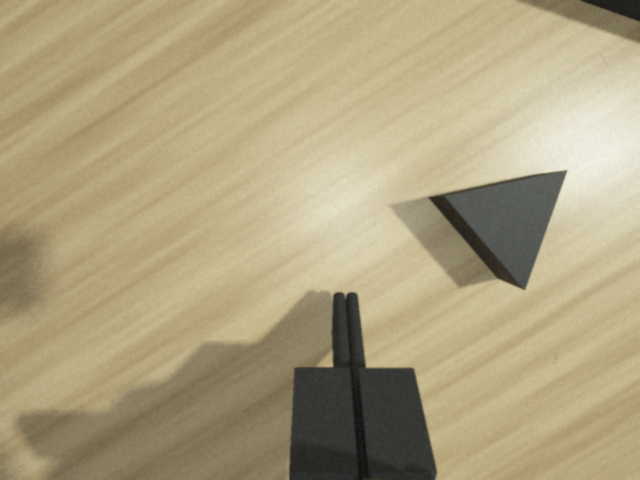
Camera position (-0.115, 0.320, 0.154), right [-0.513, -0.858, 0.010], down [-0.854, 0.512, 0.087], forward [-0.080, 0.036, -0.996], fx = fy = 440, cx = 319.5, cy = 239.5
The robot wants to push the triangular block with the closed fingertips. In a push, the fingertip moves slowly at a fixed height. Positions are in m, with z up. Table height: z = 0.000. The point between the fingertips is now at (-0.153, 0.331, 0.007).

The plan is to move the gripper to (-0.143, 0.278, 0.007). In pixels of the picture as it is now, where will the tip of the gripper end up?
(464, 209)

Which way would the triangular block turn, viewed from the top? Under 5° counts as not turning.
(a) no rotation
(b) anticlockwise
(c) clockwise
c

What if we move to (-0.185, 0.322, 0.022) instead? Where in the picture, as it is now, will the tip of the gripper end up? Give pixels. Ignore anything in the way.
(423, 396)
